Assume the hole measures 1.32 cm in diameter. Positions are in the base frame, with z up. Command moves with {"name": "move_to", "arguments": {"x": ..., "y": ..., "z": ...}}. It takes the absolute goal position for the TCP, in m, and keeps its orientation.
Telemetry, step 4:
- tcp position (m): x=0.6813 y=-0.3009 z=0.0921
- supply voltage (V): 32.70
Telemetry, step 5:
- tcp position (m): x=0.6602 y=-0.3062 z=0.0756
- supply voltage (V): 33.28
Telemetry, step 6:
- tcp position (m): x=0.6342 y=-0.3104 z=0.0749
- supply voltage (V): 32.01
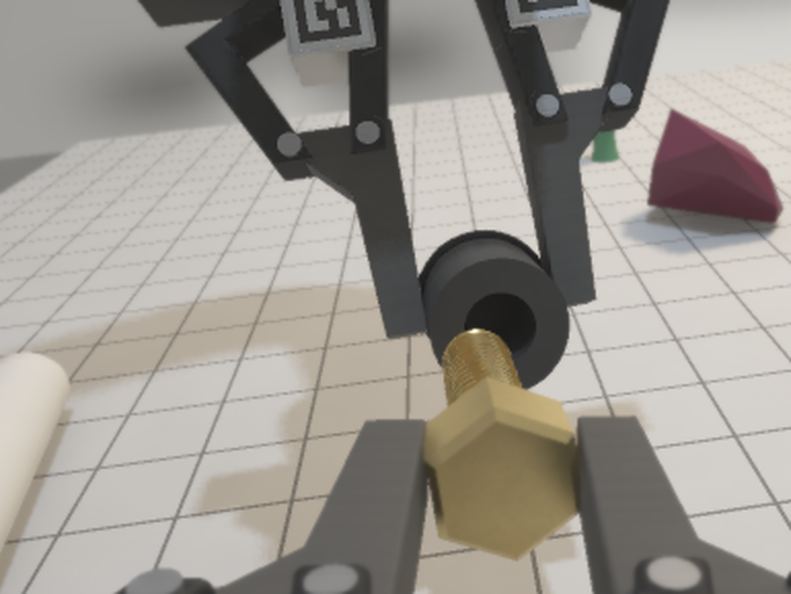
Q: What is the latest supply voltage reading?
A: 32.01 V
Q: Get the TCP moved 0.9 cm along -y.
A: {"name": "move_to", "arguments": {"x": 0.6342, "y": -0.3194, "z": 0.0749}}
